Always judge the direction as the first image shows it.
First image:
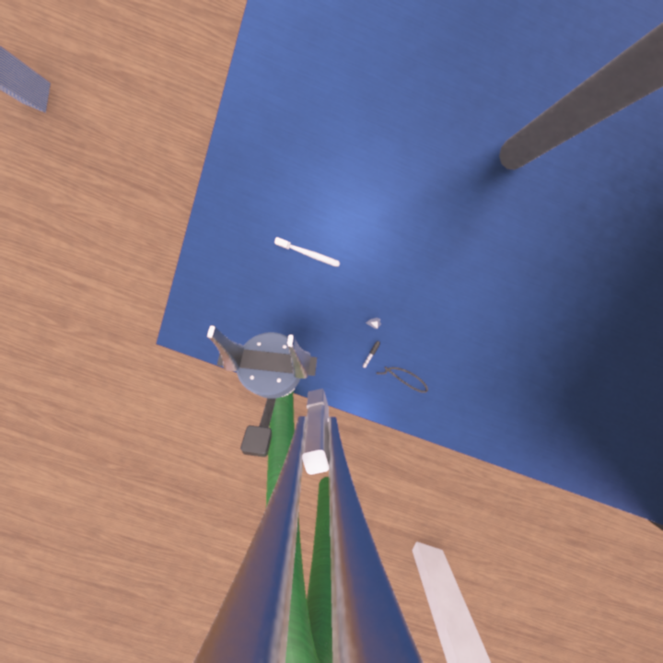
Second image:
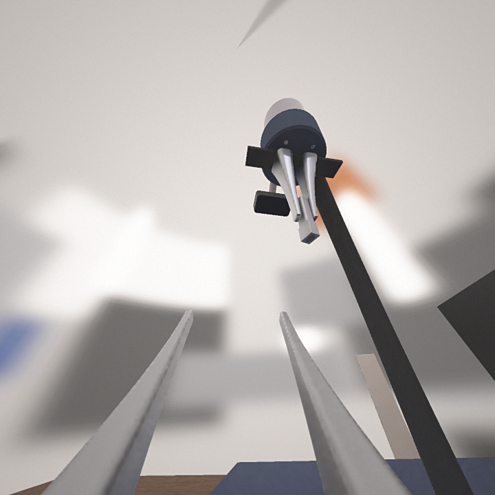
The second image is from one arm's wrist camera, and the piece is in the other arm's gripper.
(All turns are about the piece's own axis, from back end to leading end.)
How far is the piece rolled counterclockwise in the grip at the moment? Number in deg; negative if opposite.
16
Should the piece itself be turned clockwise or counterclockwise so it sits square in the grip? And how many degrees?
16 degrees clockwise
